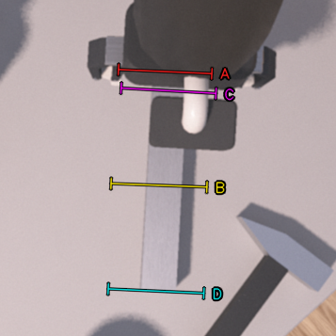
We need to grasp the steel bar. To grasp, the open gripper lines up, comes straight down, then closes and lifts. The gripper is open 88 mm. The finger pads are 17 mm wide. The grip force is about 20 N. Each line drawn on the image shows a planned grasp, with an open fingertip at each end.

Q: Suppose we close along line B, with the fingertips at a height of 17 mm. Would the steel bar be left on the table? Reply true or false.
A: false
